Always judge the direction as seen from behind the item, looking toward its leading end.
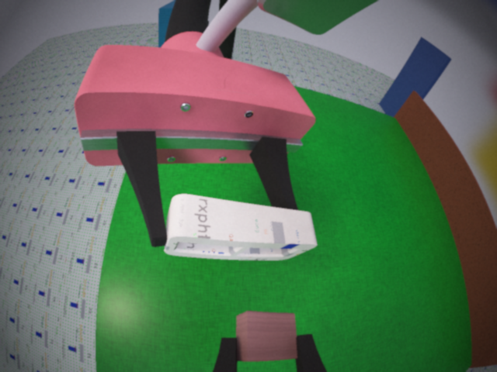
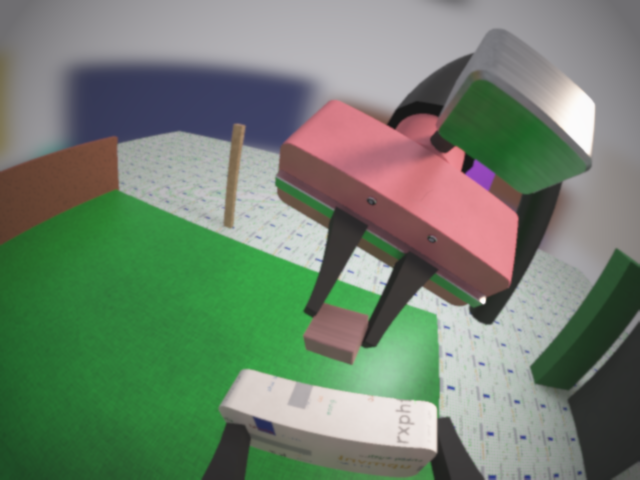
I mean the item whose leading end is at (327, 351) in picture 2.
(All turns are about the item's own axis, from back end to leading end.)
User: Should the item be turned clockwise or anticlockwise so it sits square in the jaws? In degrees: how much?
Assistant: anticlockwise, 25 degrees
